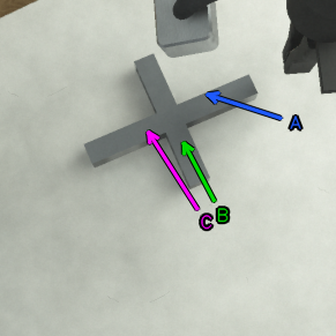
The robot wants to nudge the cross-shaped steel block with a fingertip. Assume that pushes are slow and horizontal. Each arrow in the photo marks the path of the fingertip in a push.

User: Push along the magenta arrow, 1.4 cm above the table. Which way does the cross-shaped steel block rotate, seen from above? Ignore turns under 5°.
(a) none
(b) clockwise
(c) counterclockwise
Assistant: b

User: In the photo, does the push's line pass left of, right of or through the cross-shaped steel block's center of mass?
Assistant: Left of it

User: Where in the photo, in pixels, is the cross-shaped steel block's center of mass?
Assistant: [171, 121]
